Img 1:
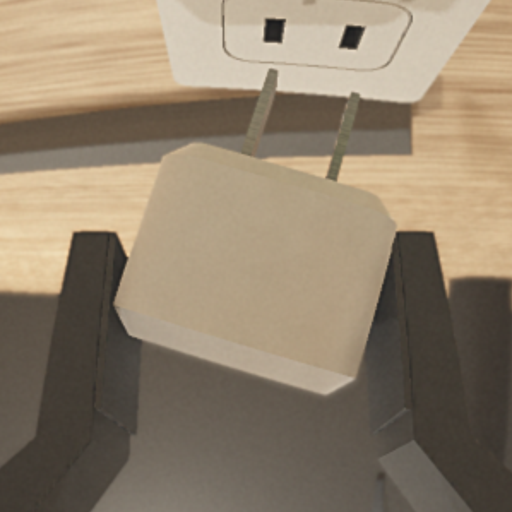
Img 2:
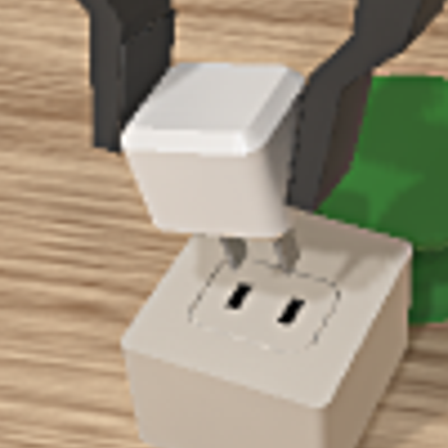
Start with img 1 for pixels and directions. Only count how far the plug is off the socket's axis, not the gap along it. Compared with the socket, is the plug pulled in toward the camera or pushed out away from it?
Pulled in

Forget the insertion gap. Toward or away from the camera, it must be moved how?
Away from the camera

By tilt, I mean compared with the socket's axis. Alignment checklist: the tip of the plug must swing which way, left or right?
left
